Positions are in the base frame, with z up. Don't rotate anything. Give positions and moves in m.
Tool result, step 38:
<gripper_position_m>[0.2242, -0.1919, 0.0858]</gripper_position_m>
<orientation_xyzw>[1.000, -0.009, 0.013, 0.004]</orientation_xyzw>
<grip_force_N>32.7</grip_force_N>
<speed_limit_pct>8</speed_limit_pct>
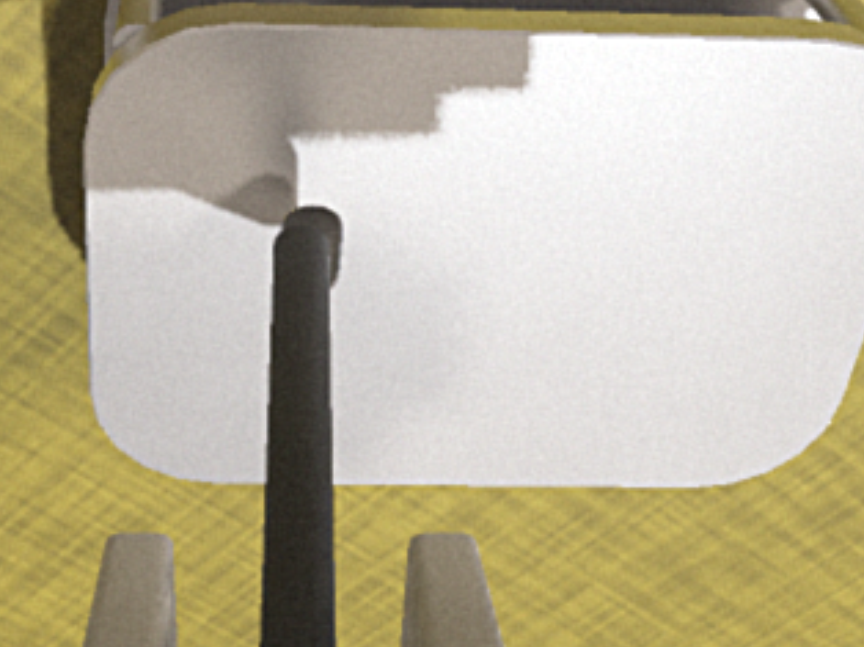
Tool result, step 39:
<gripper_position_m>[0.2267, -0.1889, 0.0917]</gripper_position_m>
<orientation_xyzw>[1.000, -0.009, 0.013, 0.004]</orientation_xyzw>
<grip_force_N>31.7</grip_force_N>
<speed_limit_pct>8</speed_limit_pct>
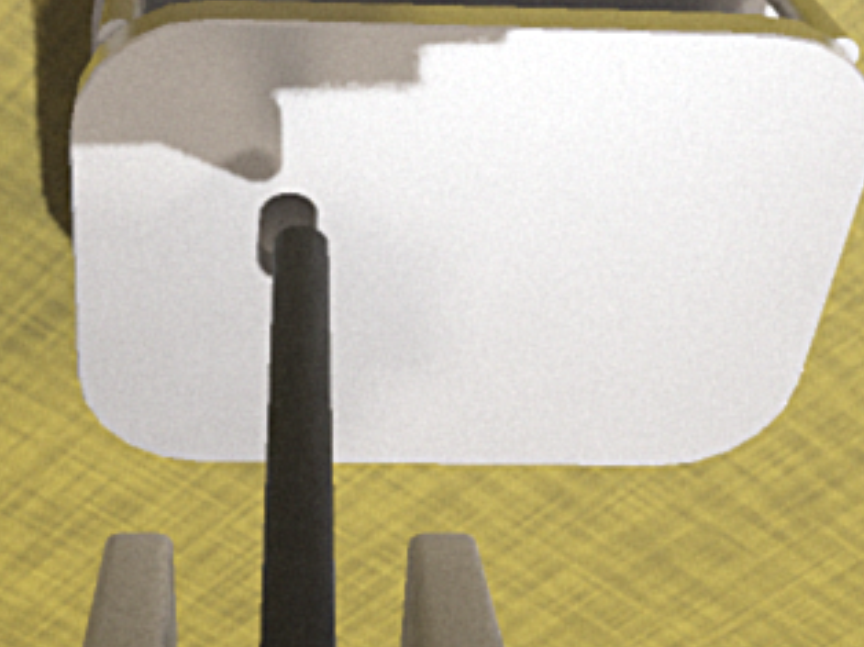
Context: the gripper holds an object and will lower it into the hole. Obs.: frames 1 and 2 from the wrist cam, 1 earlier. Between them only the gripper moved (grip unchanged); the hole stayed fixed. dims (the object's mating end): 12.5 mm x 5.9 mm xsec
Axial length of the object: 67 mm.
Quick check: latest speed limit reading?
8%
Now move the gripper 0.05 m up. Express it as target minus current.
[0.0000, 0.0000, 0.0500]
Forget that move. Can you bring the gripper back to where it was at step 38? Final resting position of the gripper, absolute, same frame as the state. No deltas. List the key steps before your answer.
Now at [0.2267, -0.1889, 0.0917]
Move by [-0.0025, -0.0030, -0.0059]
x: 0.2267 - 0.0025 = 0.2242
y: -0.1889 - 0.0030 = -0.1919
z: 0.0917 - 0.0059 = 0.0858
Answer: [0.2242, -0.1919, 0.0858]
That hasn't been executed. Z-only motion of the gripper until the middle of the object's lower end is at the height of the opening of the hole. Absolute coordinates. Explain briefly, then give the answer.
Now at [0.2267, -0.1889, 0.0917]
Move by [0.0000, 0.0000, -0.0165]
x: 0.2267 + 0.0000 = 0.2267
y: -0.1889 + 0.0000 = -0.1889
z: 0.0917 - 0.0165 = 0.0752
Answer: [0.2267, -0.1889, 0.0752]
